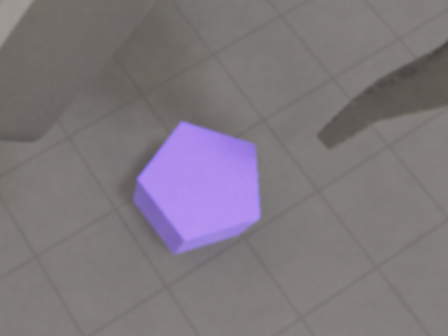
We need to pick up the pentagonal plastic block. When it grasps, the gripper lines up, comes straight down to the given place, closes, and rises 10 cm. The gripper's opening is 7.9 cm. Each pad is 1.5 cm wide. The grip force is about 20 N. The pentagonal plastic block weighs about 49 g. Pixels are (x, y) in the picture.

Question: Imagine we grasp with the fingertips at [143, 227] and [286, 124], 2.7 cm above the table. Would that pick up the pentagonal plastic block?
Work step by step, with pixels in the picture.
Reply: Way in: clear.
The fingers overlap it by 0.3 cm from their tips.
Width at the pads: 4.9 cm
Once gripped, the pads press on it head-on.
Weight: about 49 g
Center of mass: [196, 191], 0.2 cm horizontally from the middle of where it's gripped
The pads can hold that.
Answer: Yes.
